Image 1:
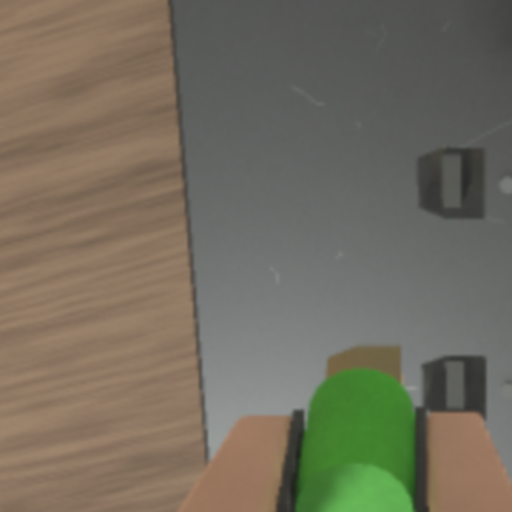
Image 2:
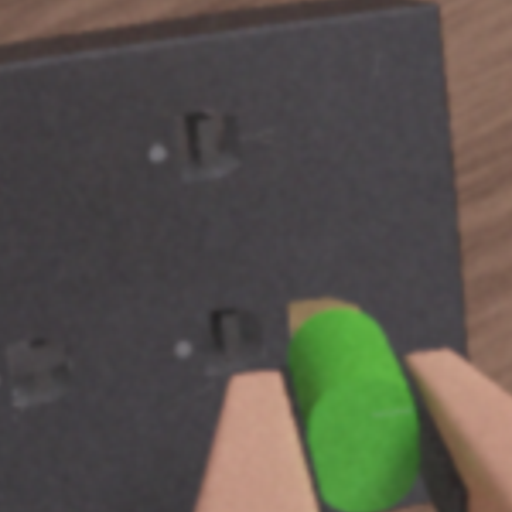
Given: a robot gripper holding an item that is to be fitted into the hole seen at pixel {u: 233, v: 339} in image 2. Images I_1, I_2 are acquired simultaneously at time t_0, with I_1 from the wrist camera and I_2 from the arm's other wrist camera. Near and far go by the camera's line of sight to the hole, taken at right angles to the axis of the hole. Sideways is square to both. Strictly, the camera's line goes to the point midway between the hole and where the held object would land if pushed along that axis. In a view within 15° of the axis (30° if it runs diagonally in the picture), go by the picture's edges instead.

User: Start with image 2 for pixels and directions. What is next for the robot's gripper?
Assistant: Tilt the item's rear end 8.0 deg right, pivoting on its tip. Shift the item 3.2 mm left and 11.3 mm toward the bottom of the picture. Then push it straight in.
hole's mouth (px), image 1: (451, 183)
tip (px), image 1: (365, 381)
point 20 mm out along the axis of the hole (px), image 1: (429, 234)
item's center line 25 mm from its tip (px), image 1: (357, 496)
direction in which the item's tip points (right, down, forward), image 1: [-0.03, -0.37, 0.93]
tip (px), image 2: (325, 333)
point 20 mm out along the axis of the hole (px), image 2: (264, 388)
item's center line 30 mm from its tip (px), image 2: (361, 439)
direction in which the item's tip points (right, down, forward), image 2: [0.04, -0.25, 0.97]
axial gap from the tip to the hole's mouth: 35.2 mm
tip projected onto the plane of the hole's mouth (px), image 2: (258, 256)
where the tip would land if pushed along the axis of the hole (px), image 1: (413, 268)
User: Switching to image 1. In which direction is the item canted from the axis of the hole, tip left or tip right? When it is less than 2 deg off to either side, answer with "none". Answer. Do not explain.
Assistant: left
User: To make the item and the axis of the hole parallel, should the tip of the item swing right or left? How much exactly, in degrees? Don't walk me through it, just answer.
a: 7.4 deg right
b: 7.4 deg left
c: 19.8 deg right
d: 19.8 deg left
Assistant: a
